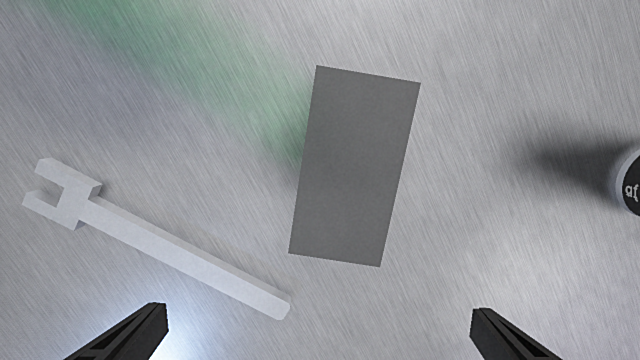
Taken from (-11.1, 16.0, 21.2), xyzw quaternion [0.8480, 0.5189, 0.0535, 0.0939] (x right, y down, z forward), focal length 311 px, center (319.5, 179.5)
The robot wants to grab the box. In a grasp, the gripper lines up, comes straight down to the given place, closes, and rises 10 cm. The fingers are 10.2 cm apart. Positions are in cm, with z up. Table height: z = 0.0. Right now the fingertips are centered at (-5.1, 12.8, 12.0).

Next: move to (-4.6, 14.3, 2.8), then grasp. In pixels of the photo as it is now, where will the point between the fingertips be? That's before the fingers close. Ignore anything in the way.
(344, 220)

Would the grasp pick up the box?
No.
